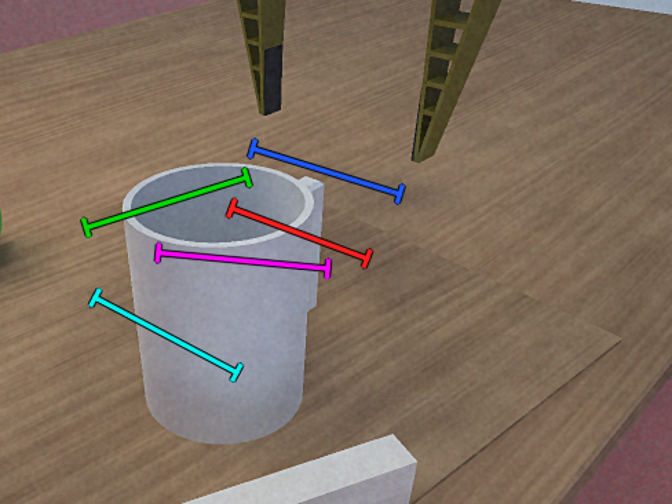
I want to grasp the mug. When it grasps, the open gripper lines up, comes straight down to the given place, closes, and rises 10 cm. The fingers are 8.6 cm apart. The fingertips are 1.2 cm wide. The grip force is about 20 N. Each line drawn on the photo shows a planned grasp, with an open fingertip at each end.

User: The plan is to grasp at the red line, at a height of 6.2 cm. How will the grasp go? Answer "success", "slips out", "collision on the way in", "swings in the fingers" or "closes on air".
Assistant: success
